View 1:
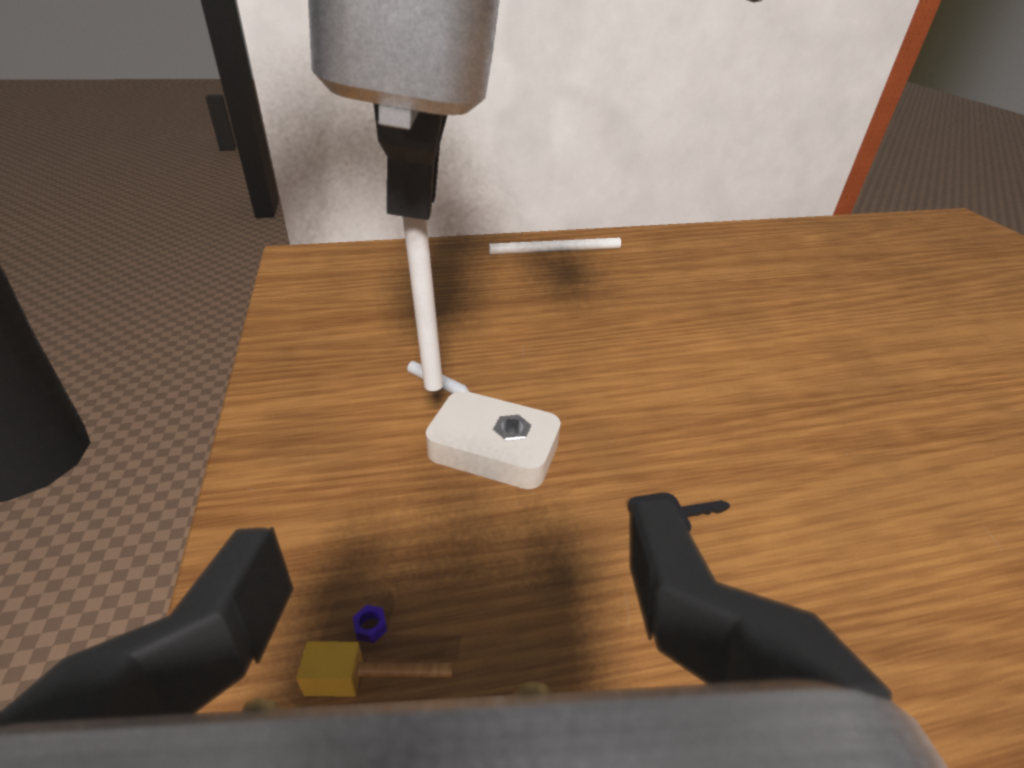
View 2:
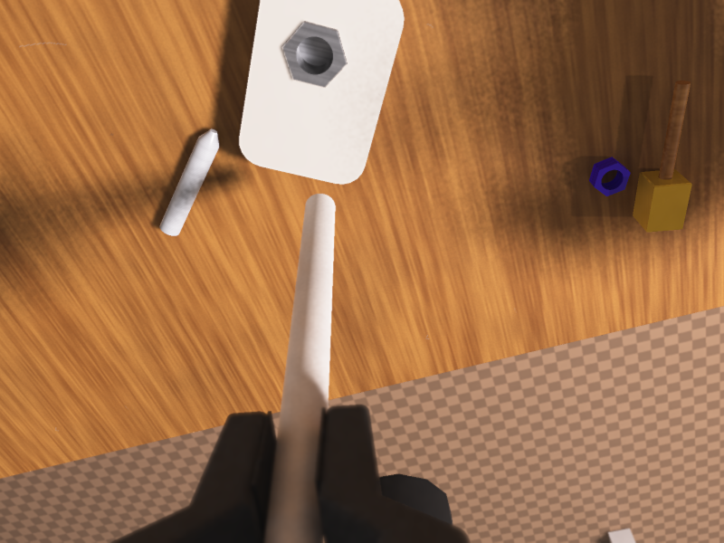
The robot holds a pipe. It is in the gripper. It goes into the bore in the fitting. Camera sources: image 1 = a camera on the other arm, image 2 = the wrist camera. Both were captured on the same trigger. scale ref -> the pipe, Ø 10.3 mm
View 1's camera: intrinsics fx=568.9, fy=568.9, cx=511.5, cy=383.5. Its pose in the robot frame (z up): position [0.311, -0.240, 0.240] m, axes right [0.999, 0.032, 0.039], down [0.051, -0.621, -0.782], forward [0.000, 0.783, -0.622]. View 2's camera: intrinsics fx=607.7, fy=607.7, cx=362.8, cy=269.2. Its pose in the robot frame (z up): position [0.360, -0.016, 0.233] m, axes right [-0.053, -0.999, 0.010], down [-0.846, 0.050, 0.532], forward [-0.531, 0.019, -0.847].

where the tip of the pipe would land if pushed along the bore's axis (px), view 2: (323, 175)
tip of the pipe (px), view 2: (320, 206)
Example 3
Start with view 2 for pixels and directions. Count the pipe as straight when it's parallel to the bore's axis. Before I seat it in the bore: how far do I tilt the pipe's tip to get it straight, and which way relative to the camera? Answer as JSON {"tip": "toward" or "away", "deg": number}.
{"tip": "away", "deg": 2}
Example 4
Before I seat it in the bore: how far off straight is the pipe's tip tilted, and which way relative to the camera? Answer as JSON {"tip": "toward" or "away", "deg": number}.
{"tip": "toward", "deg": 2}
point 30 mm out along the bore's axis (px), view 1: (514, 385)
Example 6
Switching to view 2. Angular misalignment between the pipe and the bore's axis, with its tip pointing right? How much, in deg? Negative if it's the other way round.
-1
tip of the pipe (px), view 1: (433, 385)
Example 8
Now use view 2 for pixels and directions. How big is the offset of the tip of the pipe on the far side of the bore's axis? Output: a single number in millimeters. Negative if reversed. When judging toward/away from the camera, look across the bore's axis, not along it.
43
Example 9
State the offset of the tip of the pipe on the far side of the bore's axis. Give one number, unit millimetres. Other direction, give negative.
43
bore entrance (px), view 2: (314, 55)
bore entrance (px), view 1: (512, 426)
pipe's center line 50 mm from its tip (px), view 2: (313, 294)
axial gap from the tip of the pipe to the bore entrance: 27 mm
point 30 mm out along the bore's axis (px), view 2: (309, 79)
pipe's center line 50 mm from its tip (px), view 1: (424, 305)
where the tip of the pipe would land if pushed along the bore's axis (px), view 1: (435, 421)
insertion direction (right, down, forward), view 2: [-0.01, -0.53, 0.85]
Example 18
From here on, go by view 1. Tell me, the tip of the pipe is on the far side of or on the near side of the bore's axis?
far side
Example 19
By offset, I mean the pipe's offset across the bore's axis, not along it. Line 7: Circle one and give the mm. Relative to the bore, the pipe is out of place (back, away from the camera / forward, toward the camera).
Back, away from the camera, 5 mm
